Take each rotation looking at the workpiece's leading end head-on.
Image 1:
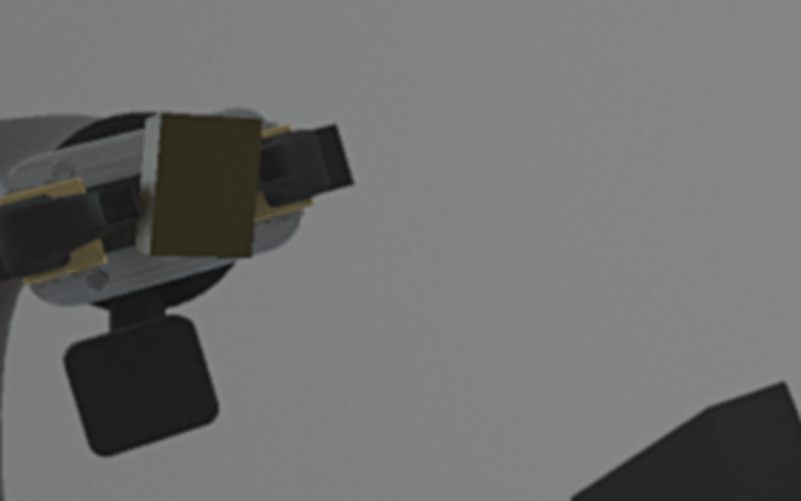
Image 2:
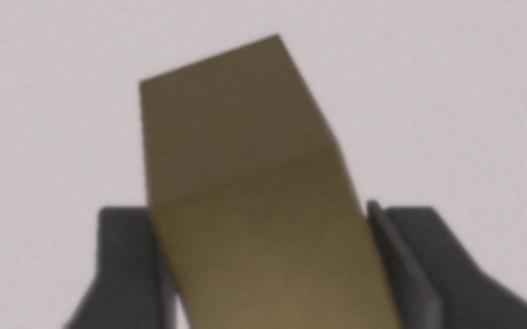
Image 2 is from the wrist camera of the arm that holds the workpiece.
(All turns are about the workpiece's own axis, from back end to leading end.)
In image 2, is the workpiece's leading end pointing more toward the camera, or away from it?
away

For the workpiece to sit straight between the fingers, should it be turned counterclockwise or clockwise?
counterclockwise
